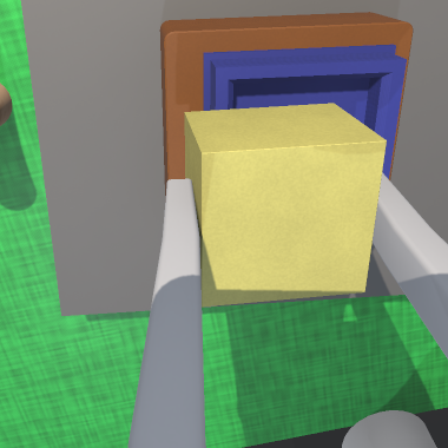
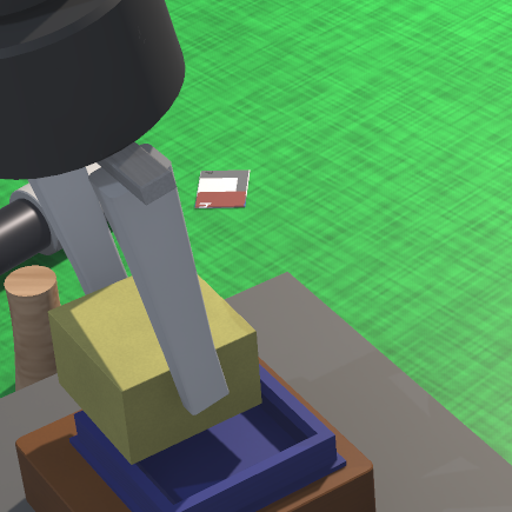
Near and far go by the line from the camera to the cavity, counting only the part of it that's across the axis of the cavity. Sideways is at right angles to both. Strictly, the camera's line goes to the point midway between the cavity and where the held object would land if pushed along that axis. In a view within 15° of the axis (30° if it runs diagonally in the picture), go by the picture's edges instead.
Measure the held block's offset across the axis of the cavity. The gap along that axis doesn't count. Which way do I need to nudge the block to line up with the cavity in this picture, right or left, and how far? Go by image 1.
Right, 16 mm
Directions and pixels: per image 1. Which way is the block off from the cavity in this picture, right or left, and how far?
Left, 16 mm
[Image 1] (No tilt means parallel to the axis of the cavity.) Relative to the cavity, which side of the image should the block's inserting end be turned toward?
Right
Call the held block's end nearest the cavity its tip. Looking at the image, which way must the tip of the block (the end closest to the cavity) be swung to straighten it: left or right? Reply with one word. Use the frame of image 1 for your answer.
right
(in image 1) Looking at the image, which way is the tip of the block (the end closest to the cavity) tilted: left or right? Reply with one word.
left
